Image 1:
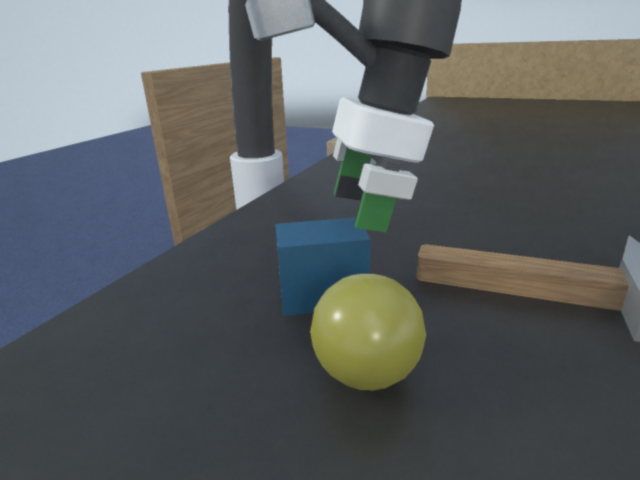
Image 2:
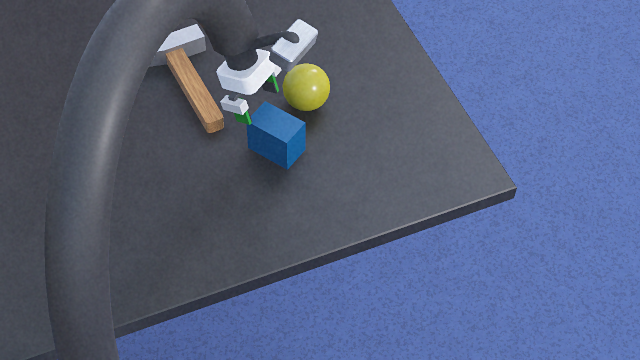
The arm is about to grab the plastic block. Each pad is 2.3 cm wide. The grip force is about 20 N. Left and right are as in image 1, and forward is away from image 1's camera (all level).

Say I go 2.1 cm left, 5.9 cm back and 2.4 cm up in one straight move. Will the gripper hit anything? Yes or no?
No
